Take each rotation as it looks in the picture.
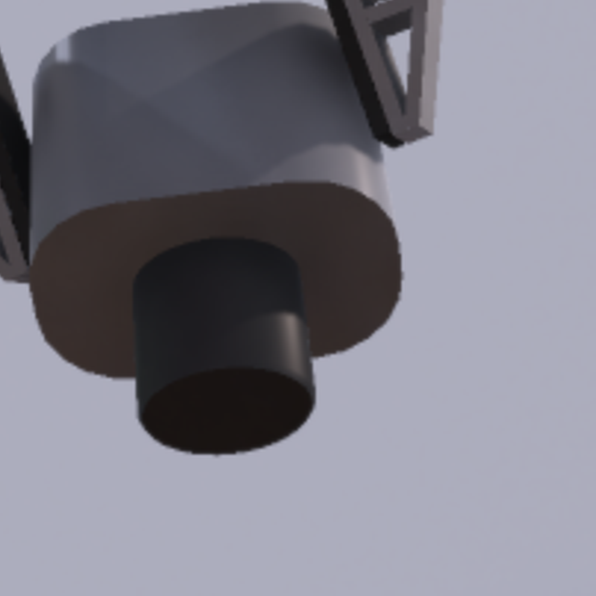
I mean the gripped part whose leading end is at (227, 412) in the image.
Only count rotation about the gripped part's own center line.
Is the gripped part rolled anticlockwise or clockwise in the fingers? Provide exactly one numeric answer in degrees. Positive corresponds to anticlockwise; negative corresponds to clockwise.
-17
